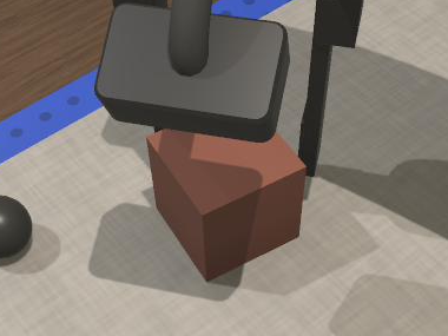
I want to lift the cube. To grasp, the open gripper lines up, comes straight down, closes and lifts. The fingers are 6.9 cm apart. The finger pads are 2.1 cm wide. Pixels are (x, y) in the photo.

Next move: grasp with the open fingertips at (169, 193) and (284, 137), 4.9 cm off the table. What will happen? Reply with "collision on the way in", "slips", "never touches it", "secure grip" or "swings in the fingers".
secure grip
